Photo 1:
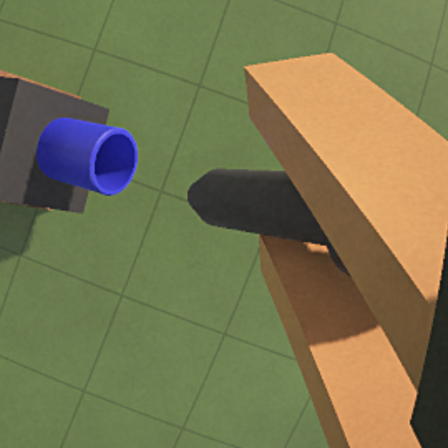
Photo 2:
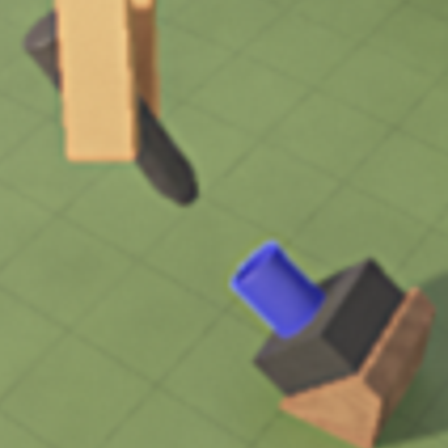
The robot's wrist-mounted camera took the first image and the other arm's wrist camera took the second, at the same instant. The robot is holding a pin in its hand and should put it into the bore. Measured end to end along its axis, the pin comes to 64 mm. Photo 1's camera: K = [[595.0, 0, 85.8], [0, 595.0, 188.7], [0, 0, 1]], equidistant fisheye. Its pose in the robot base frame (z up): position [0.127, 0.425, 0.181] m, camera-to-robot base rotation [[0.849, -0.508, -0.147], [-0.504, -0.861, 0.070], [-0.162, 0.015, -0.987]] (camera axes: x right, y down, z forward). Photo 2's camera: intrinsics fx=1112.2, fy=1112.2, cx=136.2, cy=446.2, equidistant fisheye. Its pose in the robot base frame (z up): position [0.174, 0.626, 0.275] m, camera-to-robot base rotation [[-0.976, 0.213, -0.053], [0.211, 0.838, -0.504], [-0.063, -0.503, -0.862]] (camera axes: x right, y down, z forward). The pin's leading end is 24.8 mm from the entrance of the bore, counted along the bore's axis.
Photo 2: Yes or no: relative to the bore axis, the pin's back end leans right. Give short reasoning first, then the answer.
Leading end at (189,198)
50 mm back along its center line: (86,63)
If it were straight, that would be at (59,73)
The difference has a component of 25.3 px right
At about 3.77 px/mm, that's 25.3 / 3.77 = 6.7 mm
Its back end leans asin(6.7 / 50) = 8° that way, so its leading end points left
=> Yes
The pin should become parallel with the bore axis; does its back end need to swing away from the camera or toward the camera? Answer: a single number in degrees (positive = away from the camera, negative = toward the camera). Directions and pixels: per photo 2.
21
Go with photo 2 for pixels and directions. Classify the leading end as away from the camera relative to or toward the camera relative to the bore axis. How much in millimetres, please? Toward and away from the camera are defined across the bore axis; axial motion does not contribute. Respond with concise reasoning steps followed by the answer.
Photo 2: leading end at (189,198), bore at (252,263)
Photo 1: leading end at (199,195), bore at (115,162)
Let g be the gap along the axis, d the offset away from photo 2's camera, and s the offset to the right in photo 2
s ≈ 0.6 mm
In photo 2 it looks 25.0 mm out along the axis: 0.98 g + 0.21 d = 25.0
In photo 1 it looks 2.5 mm across the axis (down is positive): 0.58 d + 0.82 s = 2.5
Solving: g = 24.8 mm, d = 3.5 mm
=> 3.5 mm away
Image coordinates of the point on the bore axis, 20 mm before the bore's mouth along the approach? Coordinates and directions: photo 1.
(178,178)
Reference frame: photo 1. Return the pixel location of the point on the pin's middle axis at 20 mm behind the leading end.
(255,201)
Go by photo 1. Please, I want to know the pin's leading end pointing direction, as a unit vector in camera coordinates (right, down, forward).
[-0.39, -0.05, 0.92]
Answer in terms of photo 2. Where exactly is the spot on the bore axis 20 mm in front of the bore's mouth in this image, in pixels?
(202,213)
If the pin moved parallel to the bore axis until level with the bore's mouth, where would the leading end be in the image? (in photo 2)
(252,260)
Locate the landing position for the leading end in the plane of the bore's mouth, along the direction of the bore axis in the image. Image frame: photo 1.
(119,173)
